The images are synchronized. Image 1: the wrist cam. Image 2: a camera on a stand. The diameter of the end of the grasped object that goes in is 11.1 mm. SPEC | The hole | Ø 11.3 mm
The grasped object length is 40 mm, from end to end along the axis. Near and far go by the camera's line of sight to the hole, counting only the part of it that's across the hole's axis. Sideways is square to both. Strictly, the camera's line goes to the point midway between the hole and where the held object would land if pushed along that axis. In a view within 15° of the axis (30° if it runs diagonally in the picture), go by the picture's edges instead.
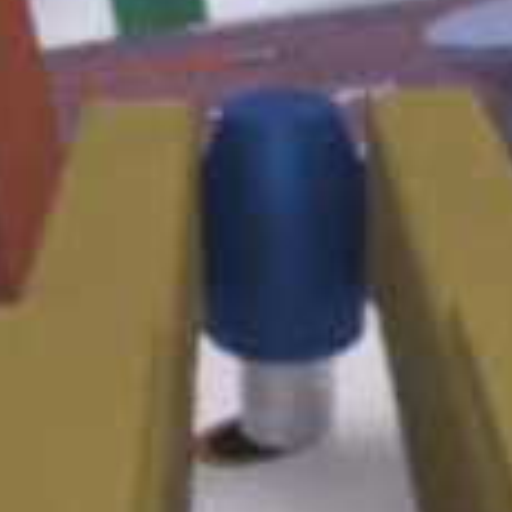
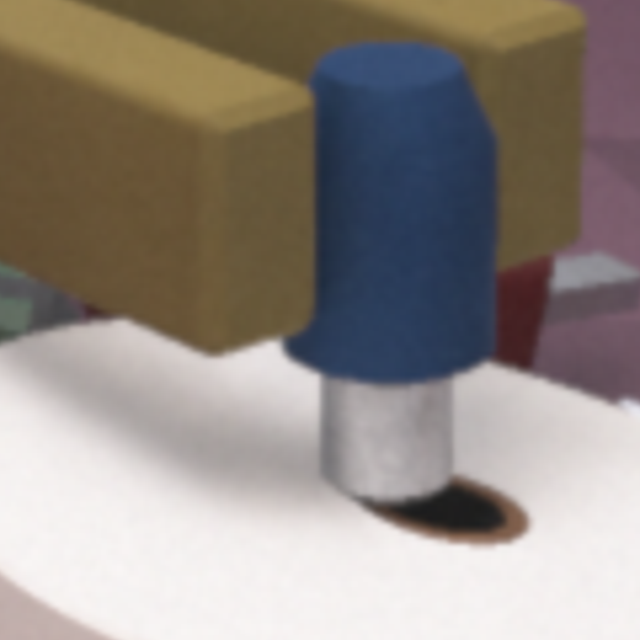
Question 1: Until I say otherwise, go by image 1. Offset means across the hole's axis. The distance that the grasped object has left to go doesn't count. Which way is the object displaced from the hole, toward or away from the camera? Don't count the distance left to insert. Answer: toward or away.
toward
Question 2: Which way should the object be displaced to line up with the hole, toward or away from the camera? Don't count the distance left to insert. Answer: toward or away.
away
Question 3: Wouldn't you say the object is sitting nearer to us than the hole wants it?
Yes
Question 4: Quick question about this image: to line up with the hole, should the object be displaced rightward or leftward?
It should be displaced leftward.
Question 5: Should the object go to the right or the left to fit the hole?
It should go to the left.
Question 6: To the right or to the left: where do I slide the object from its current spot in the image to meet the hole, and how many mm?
To the left, 4.0 mm
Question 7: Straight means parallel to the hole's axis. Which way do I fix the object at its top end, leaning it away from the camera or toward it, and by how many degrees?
Away from the camera, 7°
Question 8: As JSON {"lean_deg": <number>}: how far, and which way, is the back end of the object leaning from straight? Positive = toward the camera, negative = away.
{"lean_deg": 7}
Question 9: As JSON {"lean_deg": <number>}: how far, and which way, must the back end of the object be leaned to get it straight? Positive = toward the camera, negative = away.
{"lean_deg": -7}
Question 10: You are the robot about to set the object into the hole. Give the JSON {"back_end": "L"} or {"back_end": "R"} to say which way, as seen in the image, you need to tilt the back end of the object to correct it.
{"back_end": "L"}
